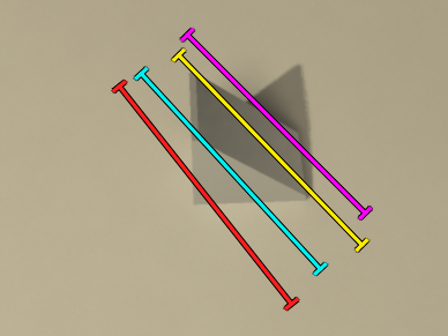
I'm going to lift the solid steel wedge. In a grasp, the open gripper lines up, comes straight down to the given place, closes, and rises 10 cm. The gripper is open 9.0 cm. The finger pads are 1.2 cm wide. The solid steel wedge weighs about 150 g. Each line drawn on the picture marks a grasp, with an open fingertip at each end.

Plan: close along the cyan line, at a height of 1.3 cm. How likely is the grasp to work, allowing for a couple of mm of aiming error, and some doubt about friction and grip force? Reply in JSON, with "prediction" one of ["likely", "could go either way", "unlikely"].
{"prediction": "likely"}
